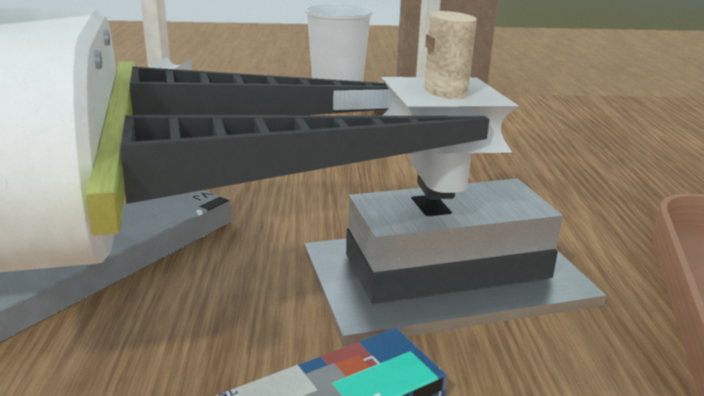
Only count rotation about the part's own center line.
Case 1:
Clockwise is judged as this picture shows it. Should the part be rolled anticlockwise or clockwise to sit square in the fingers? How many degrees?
Anticlockwise, 6.3°

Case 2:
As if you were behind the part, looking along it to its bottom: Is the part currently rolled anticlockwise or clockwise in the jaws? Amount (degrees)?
Clockwise, 6.3°

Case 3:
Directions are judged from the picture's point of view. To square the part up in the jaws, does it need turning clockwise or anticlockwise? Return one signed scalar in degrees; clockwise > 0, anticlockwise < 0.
-6.3
